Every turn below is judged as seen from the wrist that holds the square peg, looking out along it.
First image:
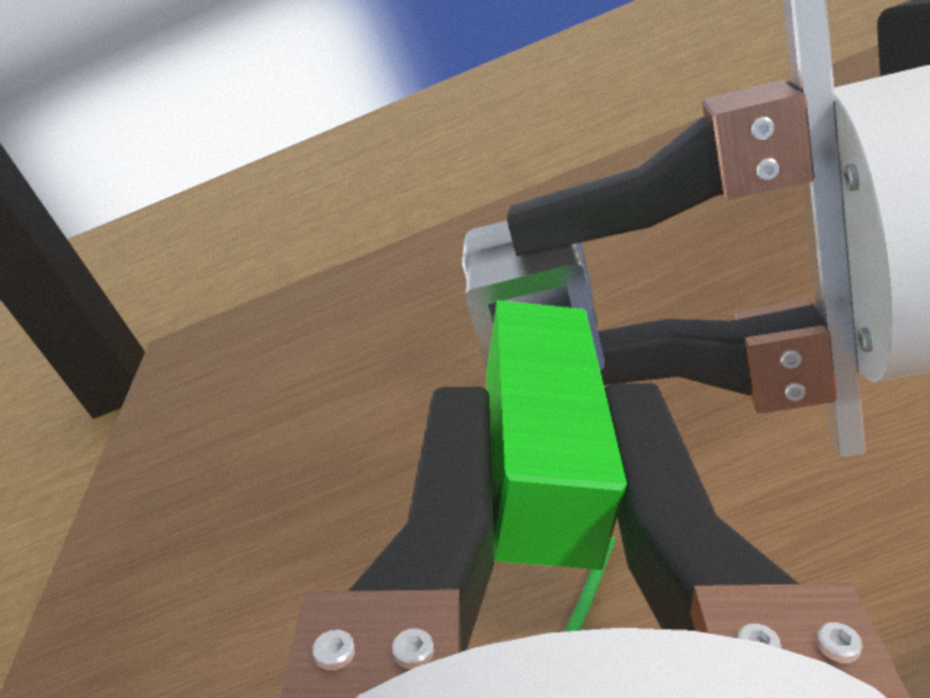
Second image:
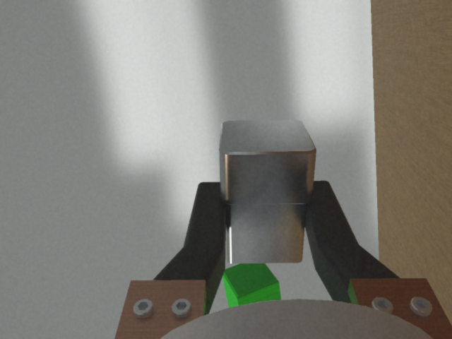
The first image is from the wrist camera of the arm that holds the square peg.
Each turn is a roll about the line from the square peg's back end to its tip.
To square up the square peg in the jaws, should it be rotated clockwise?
no
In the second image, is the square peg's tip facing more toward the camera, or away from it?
toward
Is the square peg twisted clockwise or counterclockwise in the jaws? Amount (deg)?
8° clockwise
